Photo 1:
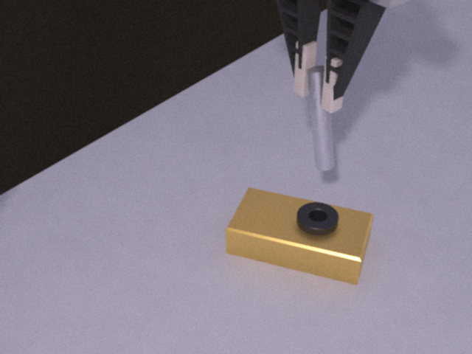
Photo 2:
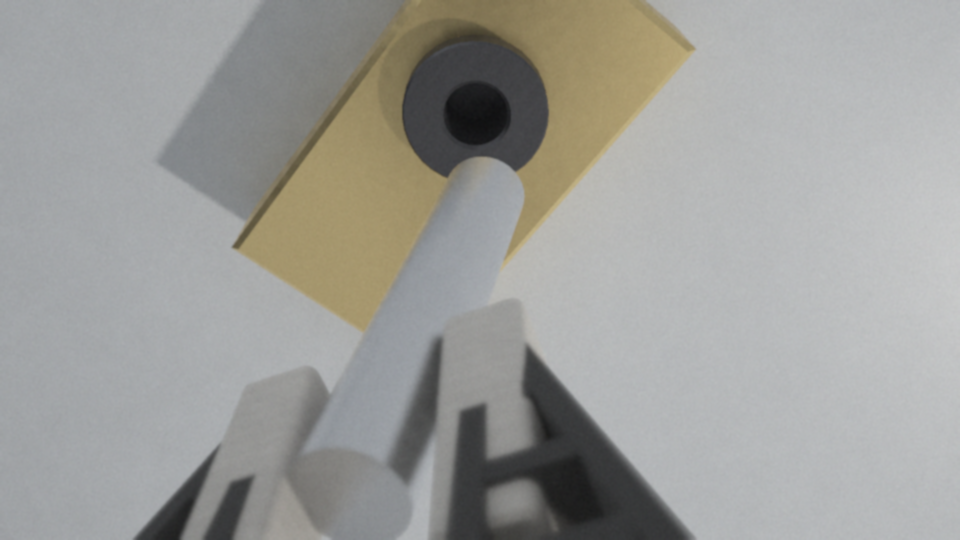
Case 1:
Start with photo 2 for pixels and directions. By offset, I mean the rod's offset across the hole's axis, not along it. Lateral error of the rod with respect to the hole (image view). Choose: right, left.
Right

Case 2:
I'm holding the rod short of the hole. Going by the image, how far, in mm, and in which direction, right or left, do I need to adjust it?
2 mm, left

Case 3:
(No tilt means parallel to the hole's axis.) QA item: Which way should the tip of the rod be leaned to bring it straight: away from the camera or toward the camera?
The tip should be leaned 4° away from the camera.

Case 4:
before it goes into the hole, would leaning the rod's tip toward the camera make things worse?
yes

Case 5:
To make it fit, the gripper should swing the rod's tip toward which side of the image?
Left

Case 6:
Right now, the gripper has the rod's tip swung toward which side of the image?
Right

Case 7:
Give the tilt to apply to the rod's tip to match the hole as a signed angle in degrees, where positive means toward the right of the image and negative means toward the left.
-11°

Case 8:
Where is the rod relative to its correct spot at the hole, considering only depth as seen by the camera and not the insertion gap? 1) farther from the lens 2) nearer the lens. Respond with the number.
2

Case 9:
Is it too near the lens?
Yes
